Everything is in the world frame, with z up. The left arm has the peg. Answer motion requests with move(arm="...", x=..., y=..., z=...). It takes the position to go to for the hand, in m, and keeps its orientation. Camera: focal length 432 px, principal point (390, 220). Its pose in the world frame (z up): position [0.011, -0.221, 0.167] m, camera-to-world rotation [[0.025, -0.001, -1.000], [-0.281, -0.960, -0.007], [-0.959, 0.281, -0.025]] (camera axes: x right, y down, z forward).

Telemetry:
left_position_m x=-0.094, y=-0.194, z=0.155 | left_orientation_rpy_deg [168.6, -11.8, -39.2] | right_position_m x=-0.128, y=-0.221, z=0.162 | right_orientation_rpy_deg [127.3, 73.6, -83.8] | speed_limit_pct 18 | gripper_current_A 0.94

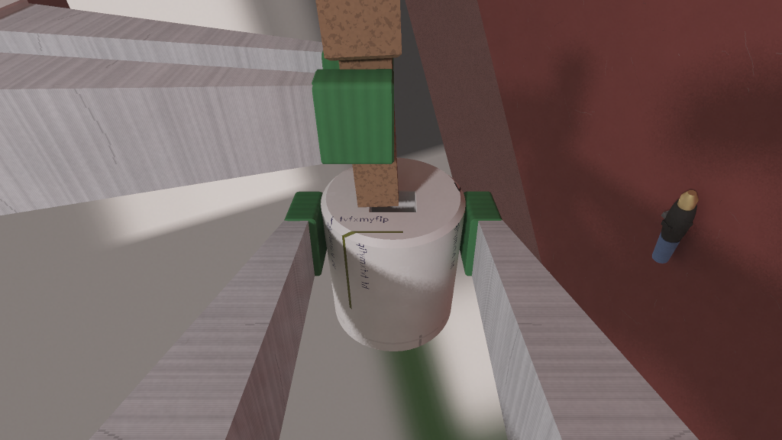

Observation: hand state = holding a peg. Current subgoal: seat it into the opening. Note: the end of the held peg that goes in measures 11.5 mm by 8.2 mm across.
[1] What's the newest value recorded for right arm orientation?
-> [127.3, 73.6, -83.8]
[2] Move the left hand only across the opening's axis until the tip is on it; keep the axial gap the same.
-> move(arm="left", x=-0.094, y=-0.195, z=0.151)
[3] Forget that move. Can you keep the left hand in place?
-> move(arm="left", x=-0.094, y=-0.194, z=0.155)
